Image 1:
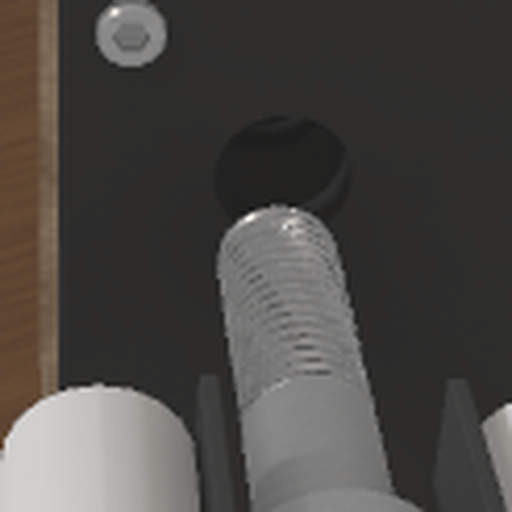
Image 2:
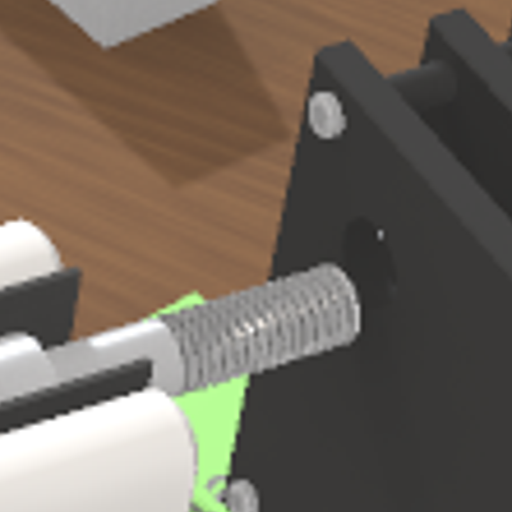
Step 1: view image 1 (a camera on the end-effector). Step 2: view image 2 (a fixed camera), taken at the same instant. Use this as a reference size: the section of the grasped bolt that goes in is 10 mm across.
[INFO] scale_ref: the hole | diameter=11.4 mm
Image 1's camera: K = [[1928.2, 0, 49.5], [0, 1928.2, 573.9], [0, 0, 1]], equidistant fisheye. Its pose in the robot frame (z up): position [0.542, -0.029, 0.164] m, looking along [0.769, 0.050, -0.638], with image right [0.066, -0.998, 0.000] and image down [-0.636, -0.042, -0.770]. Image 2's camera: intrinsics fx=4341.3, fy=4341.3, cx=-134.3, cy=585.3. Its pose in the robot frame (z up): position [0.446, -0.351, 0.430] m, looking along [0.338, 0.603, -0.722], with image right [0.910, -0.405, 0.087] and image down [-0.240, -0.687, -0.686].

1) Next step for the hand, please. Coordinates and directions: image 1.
Move the grasped bolt 1.8 mm to the right and 5.5 mm toward the viewer. Then slide it straight in.
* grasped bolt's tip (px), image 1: [276, 256]
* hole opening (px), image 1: [283, 178]
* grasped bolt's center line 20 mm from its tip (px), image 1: [302, 393]
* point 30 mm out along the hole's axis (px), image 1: [327, 382]
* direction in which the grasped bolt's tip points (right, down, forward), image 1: [0.00, -0.64, 0.77]
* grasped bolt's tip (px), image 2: [339, 303]
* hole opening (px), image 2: [369, 263]
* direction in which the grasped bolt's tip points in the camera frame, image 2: [0.88, -0.28, 0.38]
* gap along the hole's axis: 2.7 mm
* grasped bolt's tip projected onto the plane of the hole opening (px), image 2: [358, 297]
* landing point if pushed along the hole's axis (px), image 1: [273, 239]
